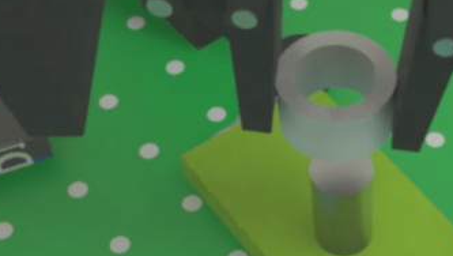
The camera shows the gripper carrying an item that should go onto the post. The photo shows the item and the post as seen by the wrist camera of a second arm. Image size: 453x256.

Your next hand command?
It's lined up and straight, so guide it straight on.
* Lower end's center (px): [337, 117]
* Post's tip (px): [341, 169]
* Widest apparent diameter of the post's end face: 64 px
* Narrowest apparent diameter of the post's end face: 51 px
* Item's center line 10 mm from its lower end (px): [336, 86]
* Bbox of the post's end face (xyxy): [309, 144, 373, 195]
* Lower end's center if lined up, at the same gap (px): [339, 116]
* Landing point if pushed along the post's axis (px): [339, 170]
